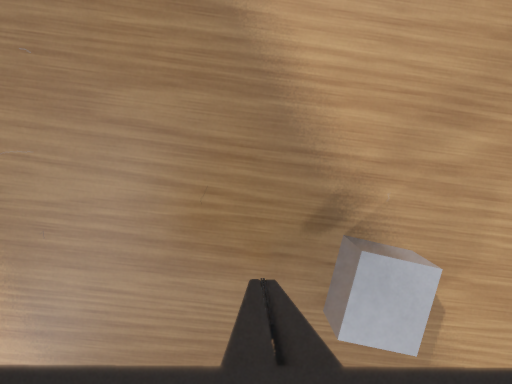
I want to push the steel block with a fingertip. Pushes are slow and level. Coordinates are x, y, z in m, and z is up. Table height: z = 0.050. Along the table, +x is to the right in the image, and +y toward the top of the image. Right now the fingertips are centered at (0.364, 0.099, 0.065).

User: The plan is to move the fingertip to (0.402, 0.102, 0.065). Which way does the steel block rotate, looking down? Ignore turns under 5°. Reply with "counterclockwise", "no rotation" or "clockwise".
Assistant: clockwise
